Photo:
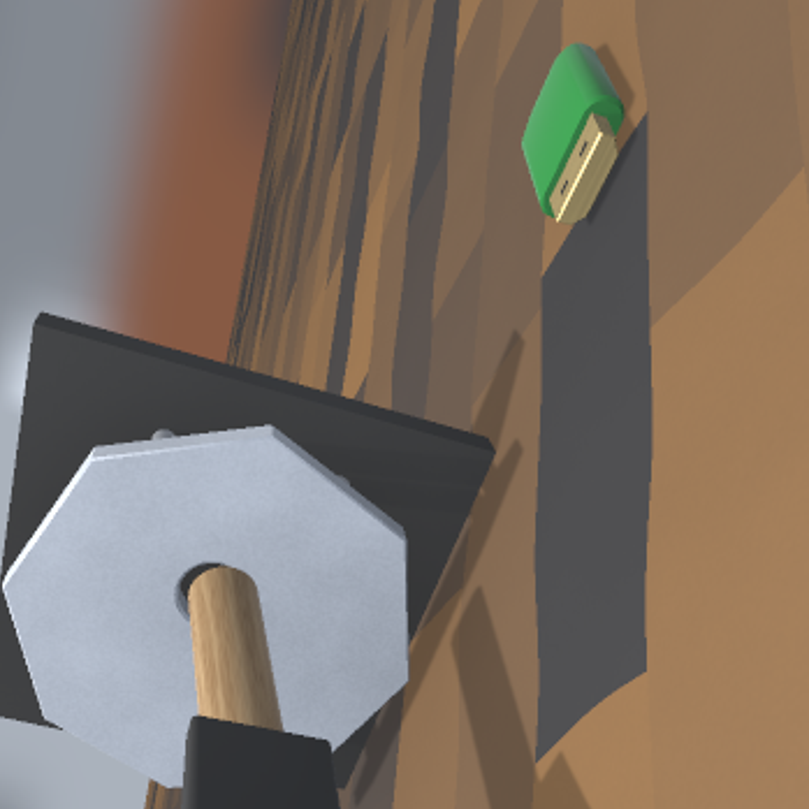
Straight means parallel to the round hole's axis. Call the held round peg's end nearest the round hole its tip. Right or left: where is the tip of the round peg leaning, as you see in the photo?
left

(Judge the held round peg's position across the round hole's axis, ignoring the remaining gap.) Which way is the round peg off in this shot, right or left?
It's off to the right.

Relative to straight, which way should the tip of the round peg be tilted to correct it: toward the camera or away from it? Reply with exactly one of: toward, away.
away

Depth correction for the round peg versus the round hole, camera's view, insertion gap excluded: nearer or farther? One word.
farther

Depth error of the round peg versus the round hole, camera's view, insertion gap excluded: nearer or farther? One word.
nearer
